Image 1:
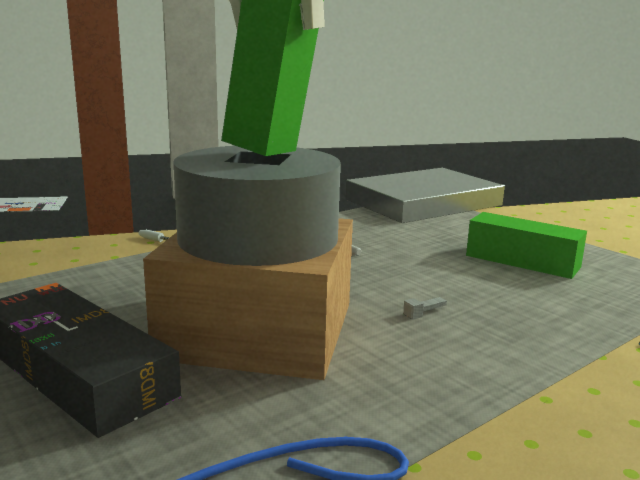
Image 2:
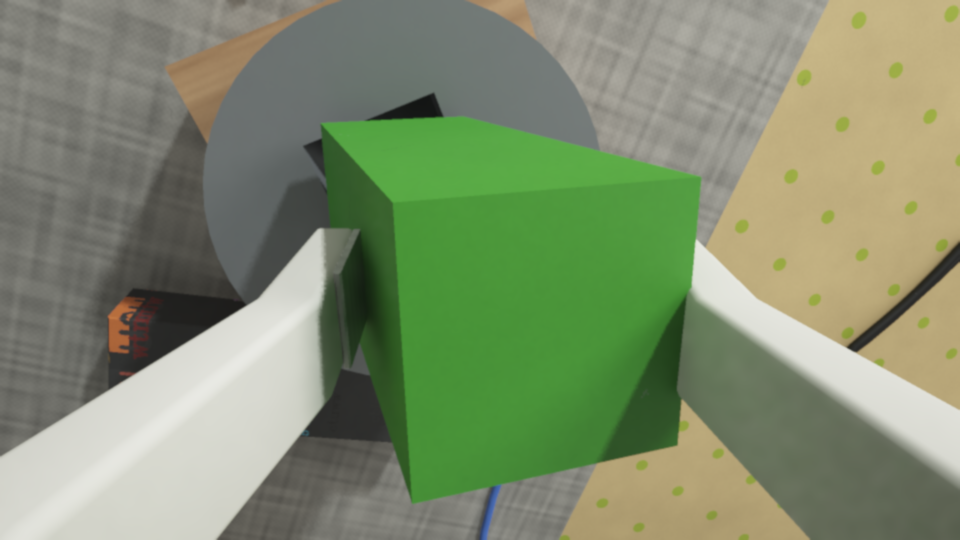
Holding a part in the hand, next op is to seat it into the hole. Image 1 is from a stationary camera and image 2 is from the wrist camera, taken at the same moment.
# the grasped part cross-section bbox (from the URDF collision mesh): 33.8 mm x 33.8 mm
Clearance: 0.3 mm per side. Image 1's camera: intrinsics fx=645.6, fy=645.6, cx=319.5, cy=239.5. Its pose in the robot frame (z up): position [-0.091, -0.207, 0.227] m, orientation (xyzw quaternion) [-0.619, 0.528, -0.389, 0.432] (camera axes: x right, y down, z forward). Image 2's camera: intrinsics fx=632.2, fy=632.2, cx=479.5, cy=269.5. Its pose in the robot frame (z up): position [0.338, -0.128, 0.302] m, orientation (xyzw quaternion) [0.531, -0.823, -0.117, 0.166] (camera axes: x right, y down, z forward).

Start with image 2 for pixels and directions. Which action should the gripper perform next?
Tilt the part's rear end 9° to the left and 4° toward the bottom of the picture, pivoting on its tip. Turn it 20° anticlockwise, as seen from its rear end. Then slide it straight in.
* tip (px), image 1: (259, 146)
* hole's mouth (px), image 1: (258, 157)
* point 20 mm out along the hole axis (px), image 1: (258, 126)
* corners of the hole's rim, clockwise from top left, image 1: (224, 161), (240, 151), (291, 154), (279, 165)
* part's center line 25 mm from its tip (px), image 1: (265, 106)
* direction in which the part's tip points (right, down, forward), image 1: [-0.19, 0.92, 0.34]
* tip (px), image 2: (398, 190)
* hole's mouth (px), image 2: (396, 183)
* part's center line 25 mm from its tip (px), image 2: (420, 212)
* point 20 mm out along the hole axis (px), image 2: (399, 204)
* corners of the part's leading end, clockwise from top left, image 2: (320, 123), (463, 116), (467, 250), (334, 264)
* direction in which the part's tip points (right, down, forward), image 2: [-0.30, -0.29, 0.91]
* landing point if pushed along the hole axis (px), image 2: (397, 183)
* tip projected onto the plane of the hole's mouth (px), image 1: (259, 158)
